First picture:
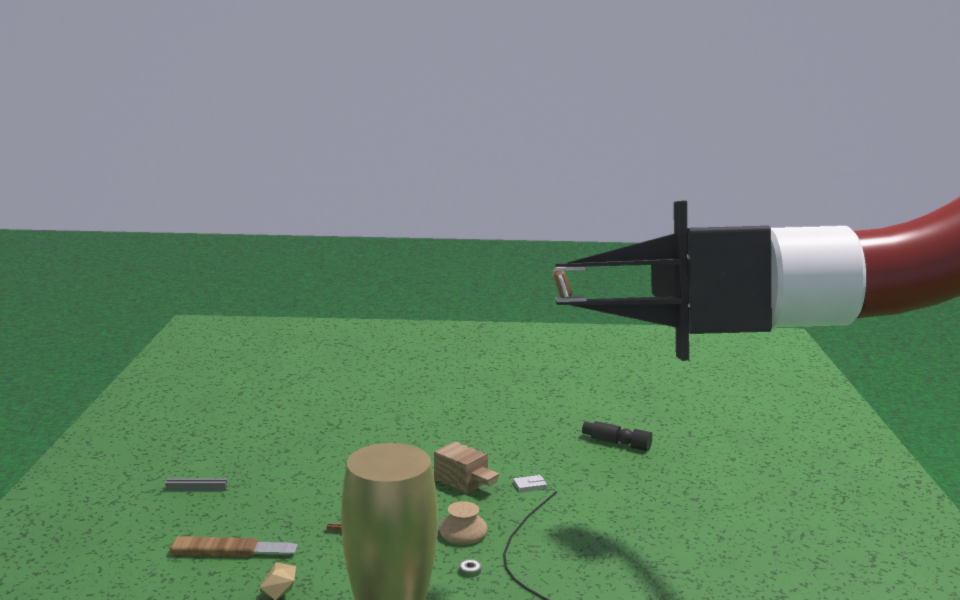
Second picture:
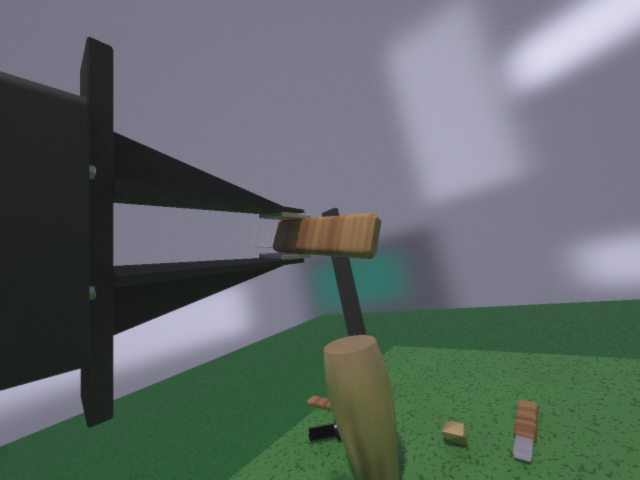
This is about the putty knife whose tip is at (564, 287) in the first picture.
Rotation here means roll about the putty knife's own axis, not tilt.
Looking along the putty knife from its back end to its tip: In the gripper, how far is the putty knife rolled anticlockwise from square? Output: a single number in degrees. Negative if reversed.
-16
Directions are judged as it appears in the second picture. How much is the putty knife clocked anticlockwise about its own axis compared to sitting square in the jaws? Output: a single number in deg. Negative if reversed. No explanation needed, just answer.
-16
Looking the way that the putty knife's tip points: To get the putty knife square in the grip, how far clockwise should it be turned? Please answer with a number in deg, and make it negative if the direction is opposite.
-16
